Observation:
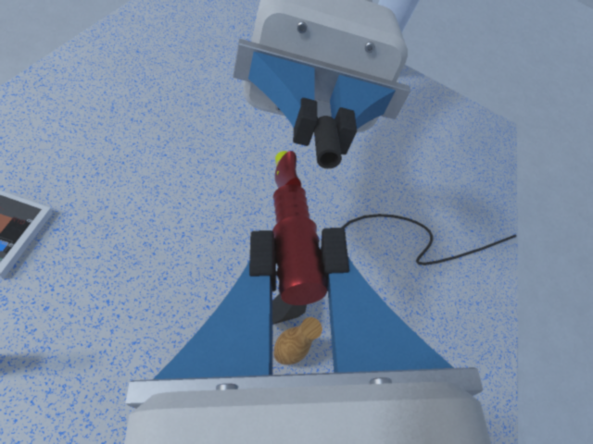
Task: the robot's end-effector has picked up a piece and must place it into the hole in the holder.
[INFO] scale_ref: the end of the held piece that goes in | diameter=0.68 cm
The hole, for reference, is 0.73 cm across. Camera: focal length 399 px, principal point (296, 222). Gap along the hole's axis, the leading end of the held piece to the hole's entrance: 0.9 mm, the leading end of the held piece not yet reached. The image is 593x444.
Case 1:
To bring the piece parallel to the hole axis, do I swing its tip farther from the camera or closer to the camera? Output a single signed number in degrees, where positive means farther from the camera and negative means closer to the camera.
+4.0
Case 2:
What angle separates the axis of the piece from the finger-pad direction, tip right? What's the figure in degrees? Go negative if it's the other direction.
-5.3
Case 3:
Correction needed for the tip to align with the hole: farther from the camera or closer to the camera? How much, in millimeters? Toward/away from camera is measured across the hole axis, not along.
3.7 mm farther
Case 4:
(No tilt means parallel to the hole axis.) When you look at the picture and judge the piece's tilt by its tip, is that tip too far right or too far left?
The tip is too far left.
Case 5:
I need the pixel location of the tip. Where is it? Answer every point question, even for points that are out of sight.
(283, 157)
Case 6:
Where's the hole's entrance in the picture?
(329, 159)
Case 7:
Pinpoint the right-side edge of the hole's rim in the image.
(338, 158)
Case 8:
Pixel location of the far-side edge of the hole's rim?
(329, 166)
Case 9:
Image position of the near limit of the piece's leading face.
(282, 150)
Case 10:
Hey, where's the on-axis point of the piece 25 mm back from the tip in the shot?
(290, 205)
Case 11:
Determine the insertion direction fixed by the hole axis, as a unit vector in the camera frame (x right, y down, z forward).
[-0.03, -0.75, 0.66]
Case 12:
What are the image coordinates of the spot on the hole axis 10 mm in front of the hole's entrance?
(331, 176)
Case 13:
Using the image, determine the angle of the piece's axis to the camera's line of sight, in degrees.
43.0
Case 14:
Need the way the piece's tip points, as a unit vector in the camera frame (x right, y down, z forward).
[-0.12, -0.78, 0.61]
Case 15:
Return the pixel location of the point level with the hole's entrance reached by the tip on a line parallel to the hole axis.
(283, 155)
